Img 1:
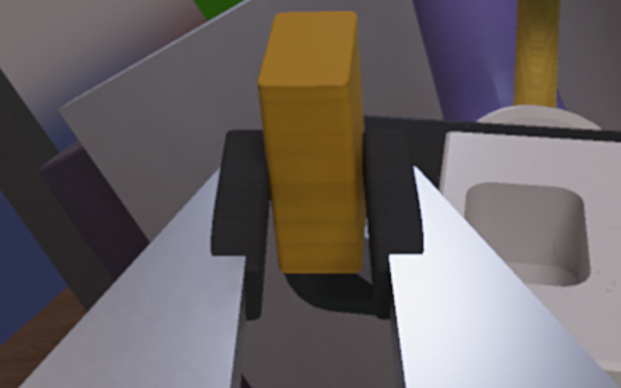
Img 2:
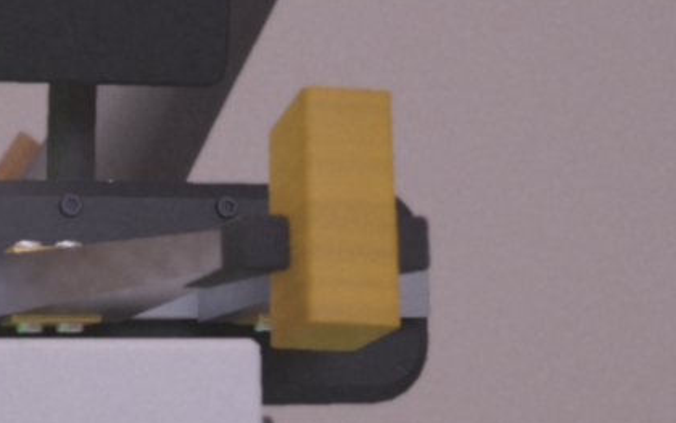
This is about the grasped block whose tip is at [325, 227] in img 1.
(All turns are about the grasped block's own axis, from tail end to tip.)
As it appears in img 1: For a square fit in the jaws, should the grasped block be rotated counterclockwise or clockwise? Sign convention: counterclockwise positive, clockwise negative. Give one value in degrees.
5

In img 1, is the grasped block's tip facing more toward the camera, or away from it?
away

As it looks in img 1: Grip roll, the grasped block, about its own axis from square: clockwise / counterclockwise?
clockwise

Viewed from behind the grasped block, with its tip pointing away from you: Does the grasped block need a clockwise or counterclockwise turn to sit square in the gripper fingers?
counterclockwise
